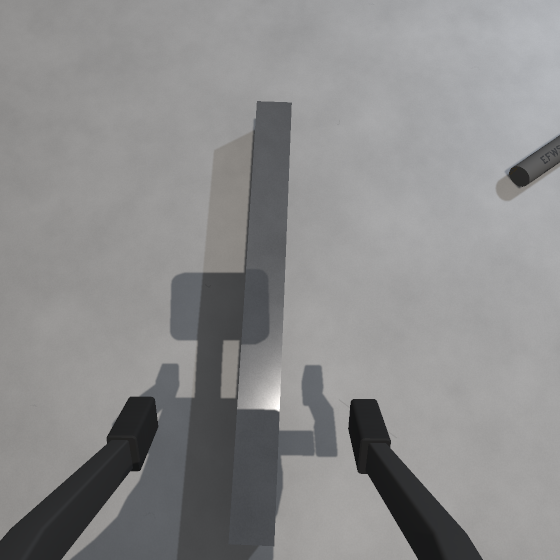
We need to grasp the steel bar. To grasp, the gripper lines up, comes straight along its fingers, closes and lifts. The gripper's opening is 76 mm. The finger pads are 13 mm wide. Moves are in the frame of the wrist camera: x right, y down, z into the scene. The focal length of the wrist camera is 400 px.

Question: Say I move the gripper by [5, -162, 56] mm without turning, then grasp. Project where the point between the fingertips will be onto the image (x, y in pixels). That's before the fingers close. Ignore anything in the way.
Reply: [268, 75]

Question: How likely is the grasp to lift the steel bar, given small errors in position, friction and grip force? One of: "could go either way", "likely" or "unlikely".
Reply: unlikely
